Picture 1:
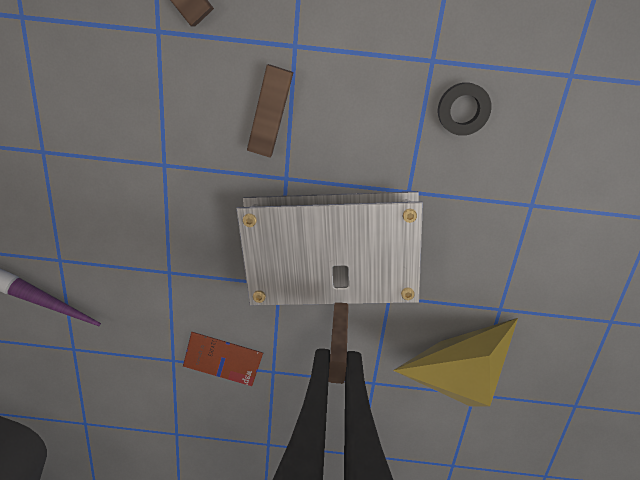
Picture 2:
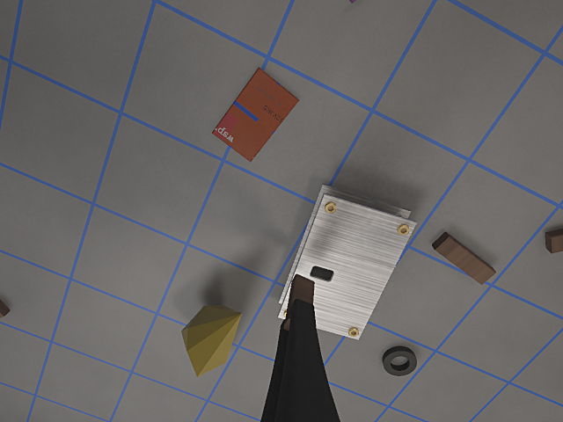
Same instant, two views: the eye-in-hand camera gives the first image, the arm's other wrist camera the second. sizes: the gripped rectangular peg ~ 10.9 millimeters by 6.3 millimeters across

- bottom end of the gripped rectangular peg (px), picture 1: x=340, y=312
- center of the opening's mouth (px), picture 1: x=340, y=277
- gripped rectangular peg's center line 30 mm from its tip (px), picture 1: x=337, y=360
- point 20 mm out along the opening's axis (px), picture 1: x=339, y=300
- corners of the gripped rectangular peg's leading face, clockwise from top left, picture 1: x=334, y=302, x=348, y=303, x=346, y=322, x=332, y=321
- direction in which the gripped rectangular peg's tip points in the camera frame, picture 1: [0.07, -0.46, 0.88]
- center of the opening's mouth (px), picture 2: x=321, y=274
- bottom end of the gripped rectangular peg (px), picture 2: x=303, y=282
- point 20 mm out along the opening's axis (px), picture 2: x=323, y=296
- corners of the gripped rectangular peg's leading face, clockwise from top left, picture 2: x=295, y=273, x=315, y=281, x=310, y=291, x=290, y=282
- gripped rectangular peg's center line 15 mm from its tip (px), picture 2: x=301, y=299
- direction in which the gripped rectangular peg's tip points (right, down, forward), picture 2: [0.11, -0.36, 0.93]
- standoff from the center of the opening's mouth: 12.9 mm
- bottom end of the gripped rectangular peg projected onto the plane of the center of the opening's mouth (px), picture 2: x=303, y=268
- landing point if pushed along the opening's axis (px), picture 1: x=341, y=297
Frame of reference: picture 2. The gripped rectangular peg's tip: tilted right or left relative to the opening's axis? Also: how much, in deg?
right, 3 degrees
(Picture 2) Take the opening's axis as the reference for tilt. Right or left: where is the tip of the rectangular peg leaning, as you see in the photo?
right
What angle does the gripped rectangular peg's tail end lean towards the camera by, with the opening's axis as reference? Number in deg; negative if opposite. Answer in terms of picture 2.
3
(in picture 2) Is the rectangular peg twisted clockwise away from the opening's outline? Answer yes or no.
Yes
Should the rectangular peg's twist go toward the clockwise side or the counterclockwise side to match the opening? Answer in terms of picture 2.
counterclockwise
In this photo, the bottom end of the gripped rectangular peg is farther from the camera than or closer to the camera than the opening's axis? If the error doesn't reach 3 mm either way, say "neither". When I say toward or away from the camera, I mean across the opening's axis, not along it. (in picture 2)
closer
